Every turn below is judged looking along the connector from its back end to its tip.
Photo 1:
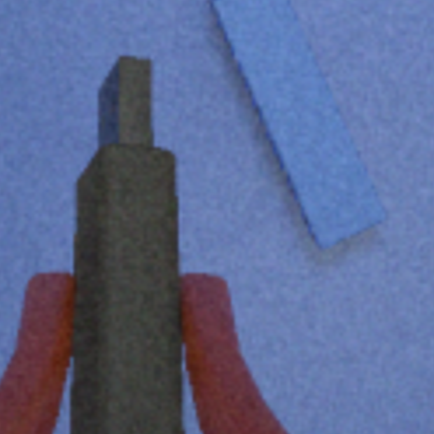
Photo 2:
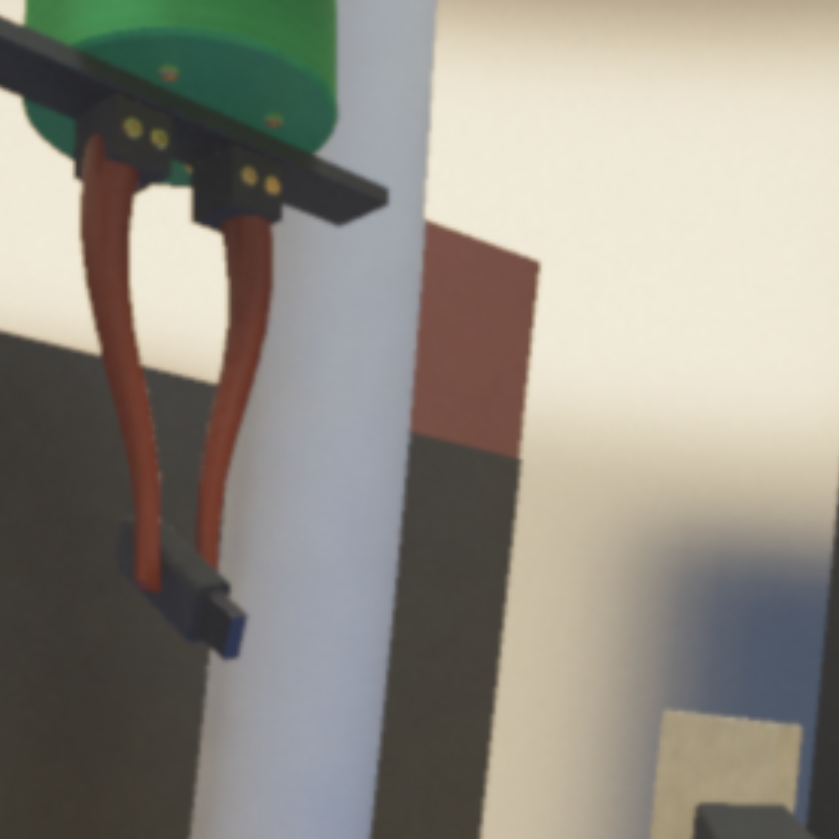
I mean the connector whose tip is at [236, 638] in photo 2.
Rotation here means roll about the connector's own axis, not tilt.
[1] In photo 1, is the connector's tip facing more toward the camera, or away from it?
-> Away

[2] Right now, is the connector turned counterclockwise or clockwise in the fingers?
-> Clockwise
